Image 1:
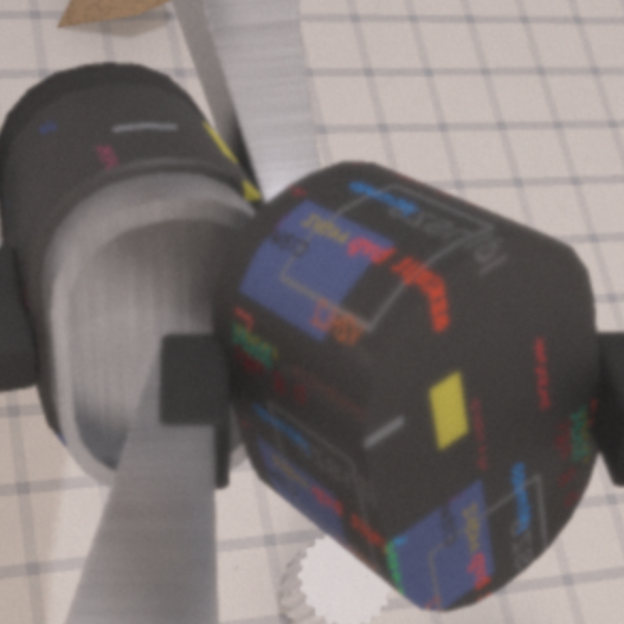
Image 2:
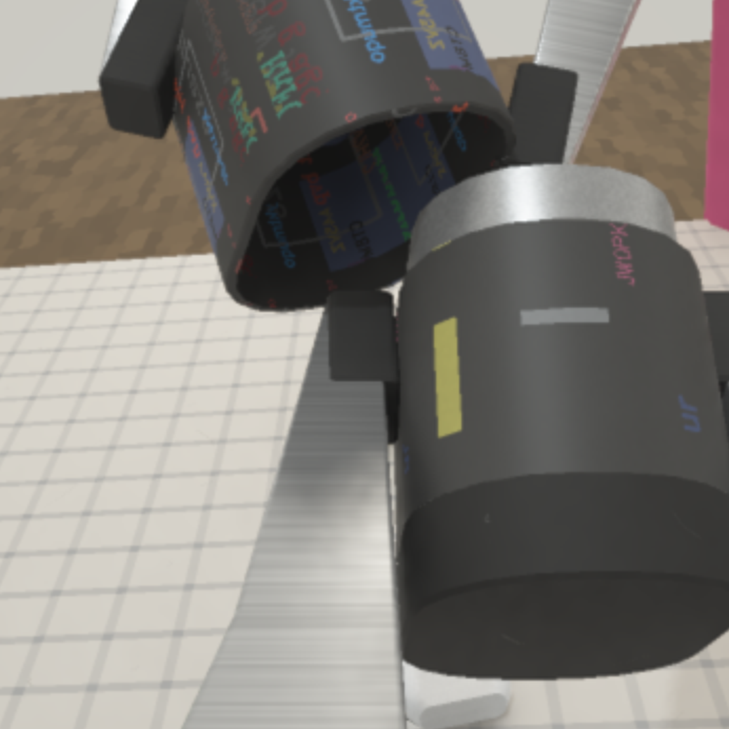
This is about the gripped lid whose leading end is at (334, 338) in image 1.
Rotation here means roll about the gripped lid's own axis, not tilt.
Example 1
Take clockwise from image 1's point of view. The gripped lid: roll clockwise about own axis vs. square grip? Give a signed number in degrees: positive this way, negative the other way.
-16.0

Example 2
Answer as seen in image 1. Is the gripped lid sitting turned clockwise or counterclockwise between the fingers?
Counterclockwise

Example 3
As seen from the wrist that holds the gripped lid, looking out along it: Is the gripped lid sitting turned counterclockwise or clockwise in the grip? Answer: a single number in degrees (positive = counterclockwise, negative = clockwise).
16.0
